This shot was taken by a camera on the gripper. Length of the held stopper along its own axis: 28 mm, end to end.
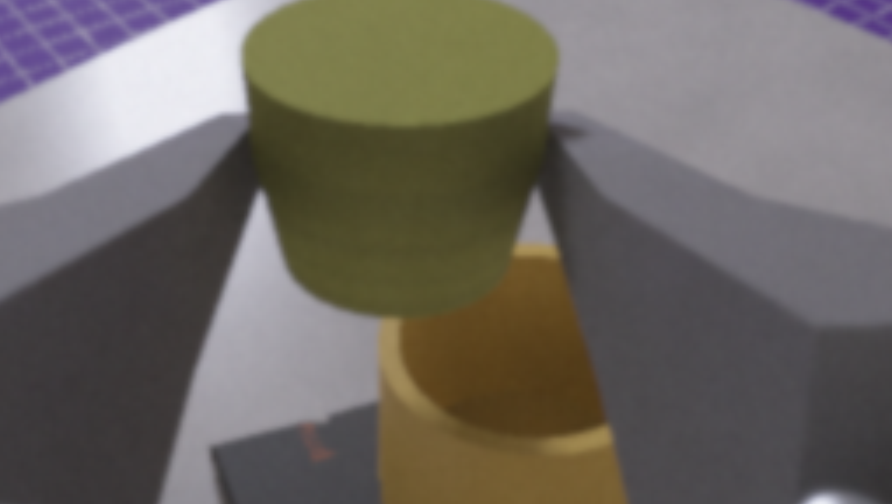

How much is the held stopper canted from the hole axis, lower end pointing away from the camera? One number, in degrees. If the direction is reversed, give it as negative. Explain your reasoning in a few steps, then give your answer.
Lower end at [396, 248]
20 mm back along its center line: [398, 105]
If it were straight, that would be at [395, 112]
The difference has a component of 7.1 px away from the camera
At about 4.79 px/mm, that's 7.1 / 4.79 = 1.5 mm
Its back end leans asin(1.5 / 20) = 4° that way, so its lower end points toward the camera
Answer: -4

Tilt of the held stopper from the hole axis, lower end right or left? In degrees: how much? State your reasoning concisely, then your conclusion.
Lower end at [396, 248]
20 mm back along its center line: [398, 105]
If it were straight, that would be at [395, 112]
The difference has a component of 2.2 px right
At about 8.73 px/mm, that's 2.2 / 8.73 = 0.3 mm
Its back end leans asin(0.3 / 20) = 1° that way, so its lower end points left
Answer: 1° left

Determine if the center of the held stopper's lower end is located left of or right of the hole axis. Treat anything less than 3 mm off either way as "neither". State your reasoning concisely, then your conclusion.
Lower end at [396, 248], hole at [531, 339]
Gap along the axis ≈ 14.7 mm
Pushed straight in, it lands at [397, 335]
Its miss has a component of 134.7 px left
Scale that way ≈ 7.67 px/mm
Offset = 134.7 / 7.67 = 17.6 mm
Answer: left
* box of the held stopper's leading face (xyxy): [282, 187, 510, 319]
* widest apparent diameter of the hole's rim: 266 px
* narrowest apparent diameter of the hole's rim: 182 px
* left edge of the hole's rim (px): [398, 334]
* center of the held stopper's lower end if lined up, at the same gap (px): [539, 252]
